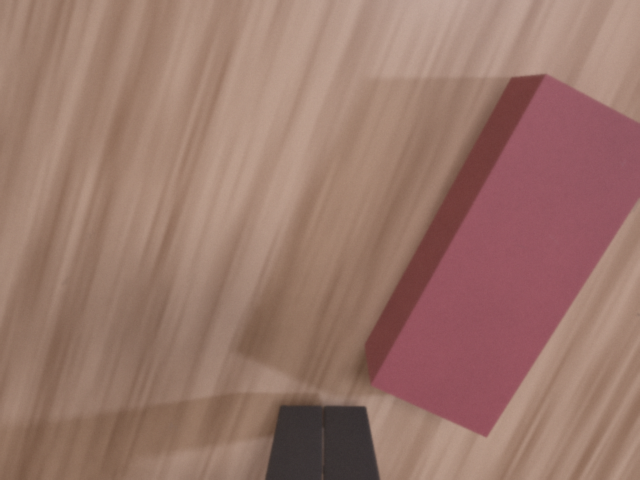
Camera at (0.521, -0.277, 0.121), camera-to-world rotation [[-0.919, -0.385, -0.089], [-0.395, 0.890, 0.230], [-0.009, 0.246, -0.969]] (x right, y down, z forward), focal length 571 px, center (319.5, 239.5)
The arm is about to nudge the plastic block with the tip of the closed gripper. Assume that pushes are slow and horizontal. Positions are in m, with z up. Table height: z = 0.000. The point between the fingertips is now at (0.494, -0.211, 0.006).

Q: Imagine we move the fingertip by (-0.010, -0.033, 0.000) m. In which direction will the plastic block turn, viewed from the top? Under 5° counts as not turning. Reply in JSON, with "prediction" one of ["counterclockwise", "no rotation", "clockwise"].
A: {"prediction": "no rotation"}

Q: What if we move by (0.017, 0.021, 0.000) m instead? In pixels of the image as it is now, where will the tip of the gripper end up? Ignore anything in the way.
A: (219, 469)

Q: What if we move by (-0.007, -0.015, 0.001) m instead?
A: (379, 378)
